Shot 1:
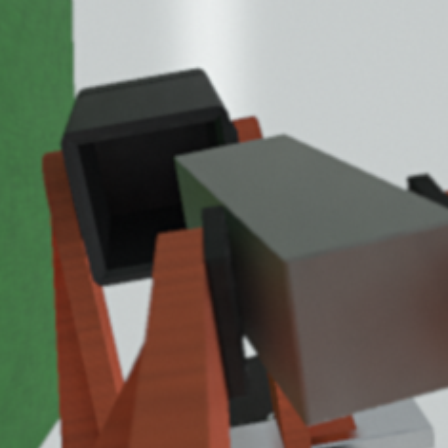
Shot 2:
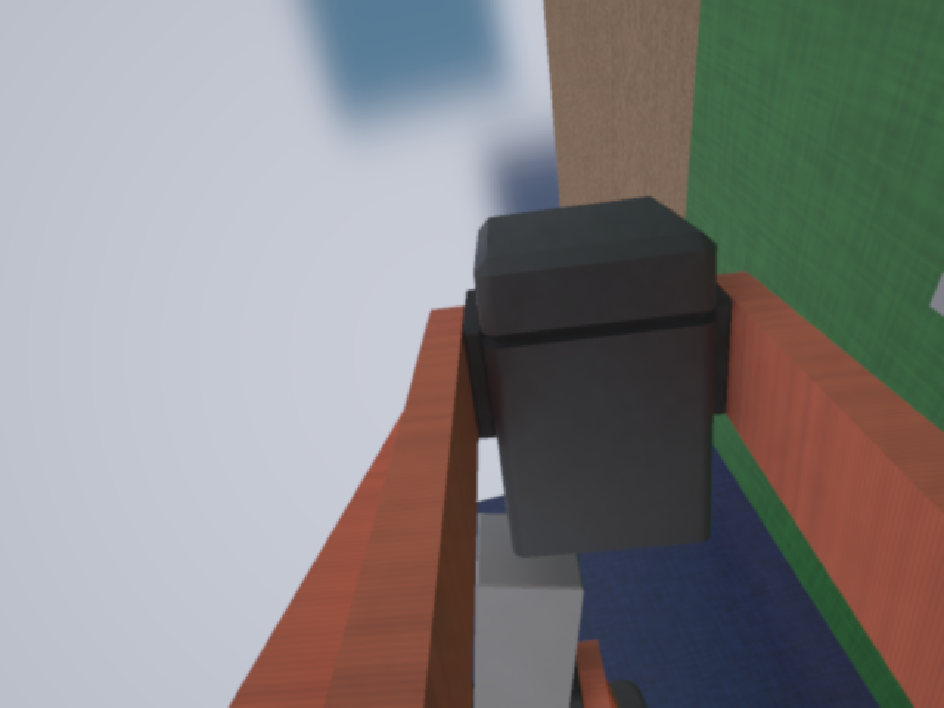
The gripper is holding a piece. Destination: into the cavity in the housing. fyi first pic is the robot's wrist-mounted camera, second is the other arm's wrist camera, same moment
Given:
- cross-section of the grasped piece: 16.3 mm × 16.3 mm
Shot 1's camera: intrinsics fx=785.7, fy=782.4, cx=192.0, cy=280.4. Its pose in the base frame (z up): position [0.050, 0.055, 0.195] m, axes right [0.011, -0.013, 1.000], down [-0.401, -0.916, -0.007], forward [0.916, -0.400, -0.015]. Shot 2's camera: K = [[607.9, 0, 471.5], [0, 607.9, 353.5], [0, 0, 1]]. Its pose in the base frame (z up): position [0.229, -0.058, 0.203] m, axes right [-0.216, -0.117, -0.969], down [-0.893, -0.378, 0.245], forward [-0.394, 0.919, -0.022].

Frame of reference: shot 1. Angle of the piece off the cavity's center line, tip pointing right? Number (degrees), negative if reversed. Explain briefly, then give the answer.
Tip at (238, 199)
30 mm back along its center line: (308, 259)
If it were straight, that would be at (271, 281)
The difference has a component of 40.5 px right
At about 9.07 px/mm, that's 40.5 / 9.07 = 4.5 mm
Its rear end leans asin(4.5 / 30) = 9° that way, so its tip points left
Answer: -9

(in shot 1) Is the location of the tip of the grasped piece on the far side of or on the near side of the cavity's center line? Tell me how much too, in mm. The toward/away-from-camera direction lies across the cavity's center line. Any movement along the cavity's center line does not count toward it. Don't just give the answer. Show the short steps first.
Shot 1: tip at (238, 199), cavity at (158, 200)
Shot 2: tip at (527, 547), cavity at (596, 489)
Let g be the gap along the axis, d the offset away from shot 1's camera, and s the offset to the right in shot 1
s ≈ 11.8 mm
In shot 1 it looks 1.0 mm out along the axis: 0.3 g + 0.94 d - 0.15 s = 1.0
In shot 2 it looks 8.9 mm out along the axis: 0.8 g + 0.6 d + 0.03 s = 8.9
Solving: g = 11.1 mm, d = -0.6 mm
Answer: 0.6 mm to the near side

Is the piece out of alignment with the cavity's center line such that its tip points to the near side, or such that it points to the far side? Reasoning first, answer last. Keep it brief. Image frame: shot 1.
Tip at (238, 199)
30 mm back along its center line: (308, 259)
If it were straight, that would be at (271, 281)
The difference has a component of 10.8 px to the near side
At about 8.18 px/mm, that's 10.8 / 8.18 = 1.3 mm
Its rear end leans asin(1.3 / 30) = 2° that way, so its tip points to the far side
Answer: far side

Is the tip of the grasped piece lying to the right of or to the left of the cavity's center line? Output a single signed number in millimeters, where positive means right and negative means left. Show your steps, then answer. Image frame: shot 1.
Tip at (238, 199), cavity at (158, 200)
Gap along the axis ≈ 11.3 mm
Pushed straight in, it lands at (229, 178)
Its miss has a component of 74.0 px right
Scale that way ≈ 6.28 px/mm
Offset = 74.0 / 6.28 = 11.8 mm
Answer: 11.8
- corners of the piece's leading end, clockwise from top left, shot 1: (174, 156), (283, 133), (297, 239), (193, 263)
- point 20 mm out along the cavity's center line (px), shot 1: (163, 244)
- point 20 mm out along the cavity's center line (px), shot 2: (603, 589)
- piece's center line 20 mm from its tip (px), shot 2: (521, 631)
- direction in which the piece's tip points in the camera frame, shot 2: [0.01, -0.89, -0.45]
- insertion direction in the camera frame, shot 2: [-0.14, -0.91, -0.39]
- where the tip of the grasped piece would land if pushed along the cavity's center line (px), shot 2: (519, 490)

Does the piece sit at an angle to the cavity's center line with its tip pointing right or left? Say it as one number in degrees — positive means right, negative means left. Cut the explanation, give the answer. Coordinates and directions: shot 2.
8

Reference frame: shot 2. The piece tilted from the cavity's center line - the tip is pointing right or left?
right
